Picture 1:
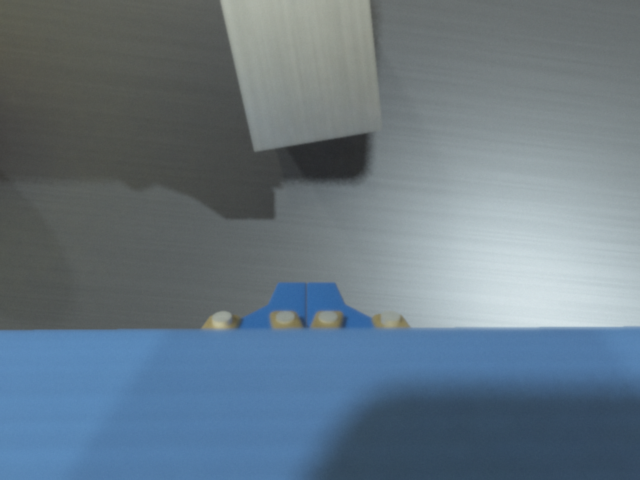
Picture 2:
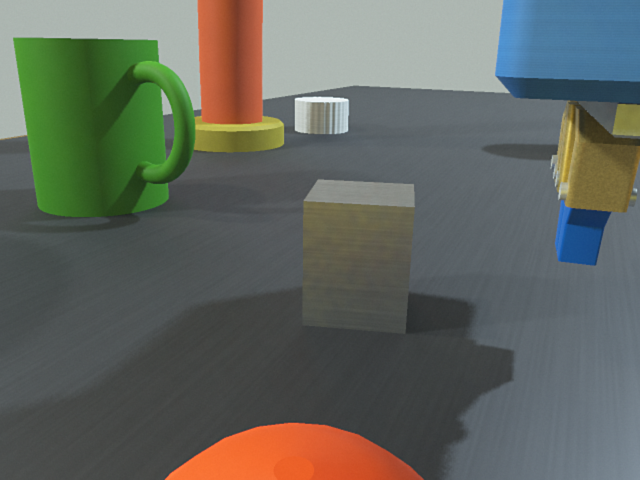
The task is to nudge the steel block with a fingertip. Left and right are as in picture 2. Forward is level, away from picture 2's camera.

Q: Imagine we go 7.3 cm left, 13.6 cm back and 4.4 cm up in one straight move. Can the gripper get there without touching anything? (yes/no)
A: yes
